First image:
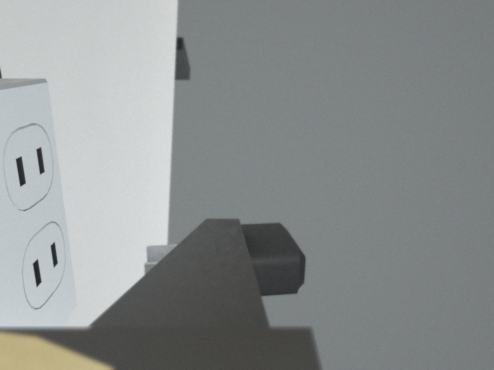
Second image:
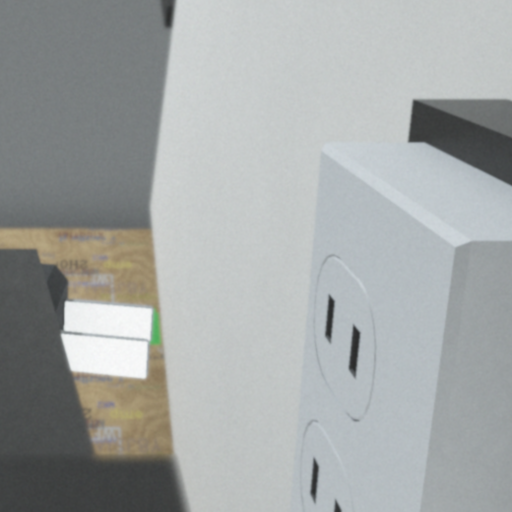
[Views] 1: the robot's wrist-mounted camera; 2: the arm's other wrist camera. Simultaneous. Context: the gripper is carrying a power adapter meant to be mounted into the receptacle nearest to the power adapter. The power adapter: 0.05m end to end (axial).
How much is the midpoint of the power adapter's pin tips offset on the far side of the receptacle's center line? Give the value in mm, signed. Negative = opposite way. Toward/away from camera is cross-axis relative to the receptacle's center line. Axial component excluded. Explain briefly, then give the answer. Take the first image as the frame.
The first image: tip at (145, 263), receptacle at (46, 263)
The second image: tip at (150, 340), receptacle at (341, 334)
Let g be the gap along the axis, d the offset away from the first image's camera, and s the offset downward in the first image
s ≈ 0.2 mm
In the first image it looks 29.1 mm out along the axis: 0.91 g + 0.41 d = 29.1
In the second image it looks 1.1 mm across the axis (down is positive): -0.8 d - 0.61 s = 1.1
Solving: g = 32.7 mm, d = -1.5 mm
Final answer: -1.5
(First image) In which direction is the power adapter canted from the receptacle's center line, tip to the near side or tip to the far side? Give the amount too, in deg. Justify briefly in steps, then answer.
If it were straight, the power adapter would be seen about 77° from end-on
It's seen about 86° from end-on
Its back end leans 86 - 77 = 9° to the far side, so its tip points to the near side
Final answer: 9 degrees to the near side
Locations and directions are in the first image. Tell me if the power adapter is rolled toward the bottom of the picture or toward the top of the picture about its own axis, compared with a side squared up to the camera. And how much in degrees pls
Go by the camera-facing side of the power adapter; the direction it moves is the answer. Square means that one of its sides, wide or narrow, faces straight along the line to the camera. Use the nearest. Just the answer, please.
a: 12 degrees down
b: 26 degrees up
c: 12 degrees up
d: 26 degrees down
d
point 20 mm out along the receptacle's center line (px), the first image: (107, 263)
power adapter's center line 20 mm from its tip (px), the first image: (207, 260)
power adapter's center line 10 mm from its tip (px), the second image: (91, 334)
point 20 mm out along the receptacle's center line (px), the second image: (223, 334)
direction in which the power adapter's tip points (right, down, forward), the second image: [0.99, 0.07, -0.15]
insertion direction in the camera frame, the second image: [1.00, 0.00, -0.01]
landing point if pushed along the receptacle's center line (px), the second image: (344, 341)
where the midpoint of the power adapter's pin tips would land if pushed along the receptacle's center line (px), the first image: (43, 264)
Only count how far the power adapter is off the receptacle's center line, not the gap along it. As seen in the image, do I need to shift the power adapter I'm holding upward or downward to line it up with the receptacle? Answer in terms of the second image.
upward
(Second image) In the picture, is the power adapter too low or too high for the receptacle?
It's too low in the picture.
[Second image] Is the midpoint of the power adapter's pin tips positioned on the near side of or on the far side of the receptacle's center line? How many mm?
1.1 mm to the near side
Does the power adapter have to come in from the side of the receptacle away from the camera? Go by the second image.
No
